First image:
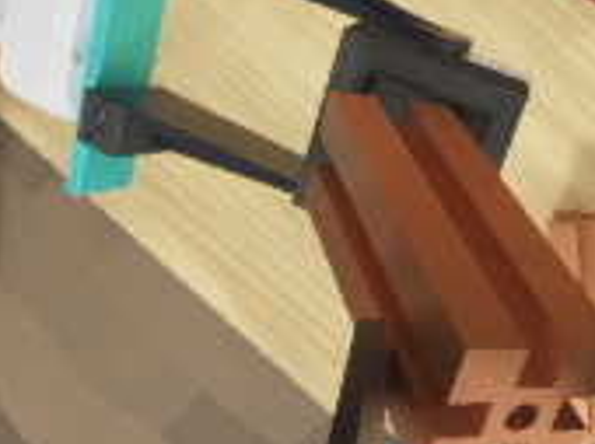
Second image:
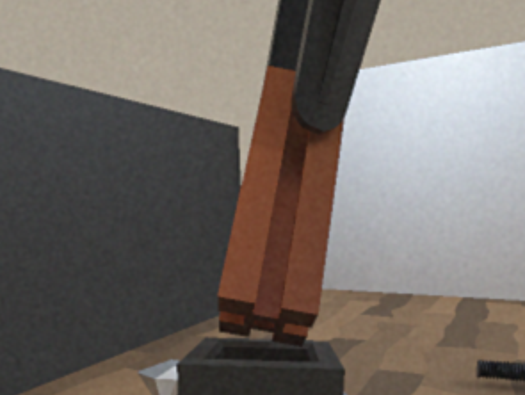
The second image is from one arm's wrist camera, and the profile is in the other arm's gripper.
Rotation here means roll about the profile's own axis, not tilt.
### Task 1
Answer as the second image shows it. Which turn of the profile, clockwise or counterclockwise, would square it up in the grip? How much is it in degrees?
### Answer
Clockwise, 18.8 degrees
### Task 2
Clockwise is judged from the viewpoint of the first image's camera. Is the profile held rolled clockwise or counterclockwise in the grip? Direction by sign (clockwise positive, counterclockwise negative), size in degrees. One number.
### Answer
18.8
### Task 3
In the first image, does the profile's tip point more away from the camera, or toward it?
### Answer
Away
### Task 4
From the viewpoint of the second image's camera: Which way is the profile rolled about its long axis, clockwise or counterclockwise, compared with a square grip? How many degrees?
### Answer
Counterclockwise, 18.8 degrees
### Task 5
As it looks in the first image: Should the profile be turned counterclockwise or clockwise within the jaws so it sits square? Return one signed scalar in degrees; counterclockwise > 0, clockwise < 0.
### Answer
18.8
